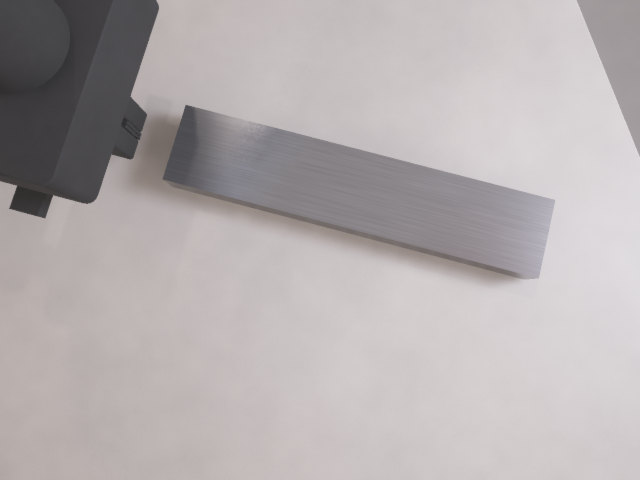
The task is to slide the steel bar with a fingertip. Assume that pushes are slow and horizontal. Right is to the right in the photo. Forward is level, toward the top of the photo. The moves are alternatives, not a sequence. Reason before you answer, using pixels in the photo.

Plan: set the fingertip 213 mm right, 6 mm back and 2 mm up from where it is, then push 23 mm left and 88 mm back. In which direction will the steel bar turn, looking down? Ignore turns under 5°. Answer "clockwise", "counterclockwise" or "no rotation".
Center of mass: [357, 193]
Path: [496, 140] to [460, 298]
Looking along the push, its line passes 69 mm left of the center of mass.
Pushing on the left turns it clockwise.
Answer: clockwise

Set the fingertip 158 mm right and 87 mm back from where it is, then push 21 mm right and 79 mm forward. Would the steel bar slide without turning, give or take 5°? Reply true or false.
Center of mass: [357, 193]
Path: [401, 285] to [435, 145]
Looking along the push, its line passes 36 mm right of the center of mass.
Pushing on the right turns it counterclockwise.
Answer: false
